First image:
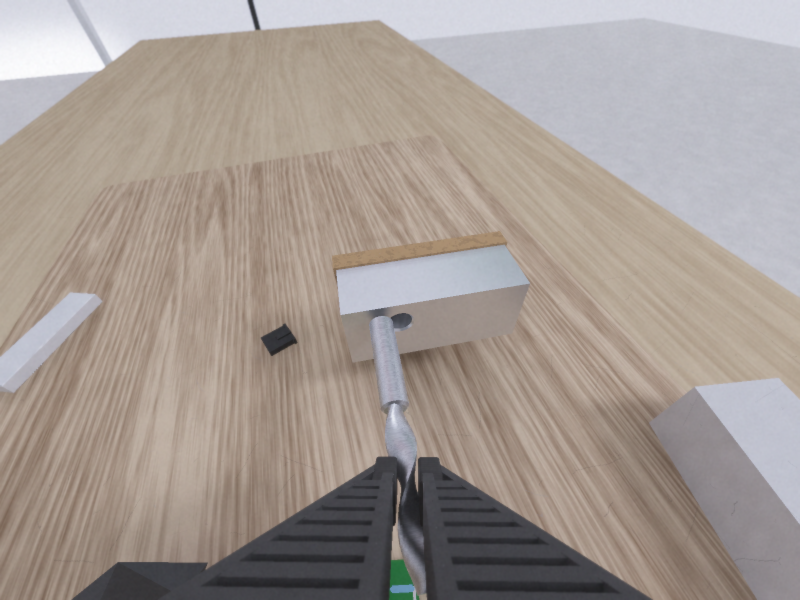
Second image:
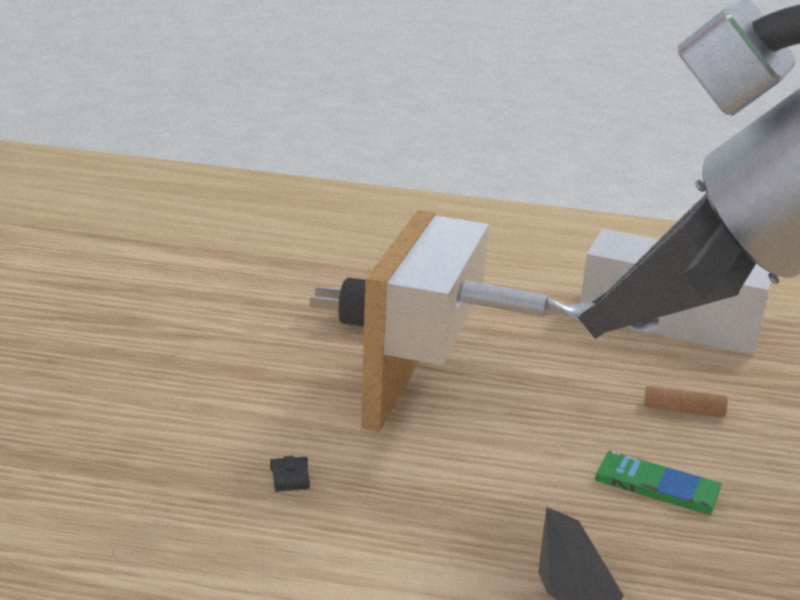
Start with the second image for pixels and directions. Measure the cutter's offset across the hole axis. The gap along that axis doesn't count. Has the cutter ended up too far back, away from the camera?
No
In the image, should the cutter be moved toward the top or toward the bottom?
Bottom
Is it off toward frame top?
Yes
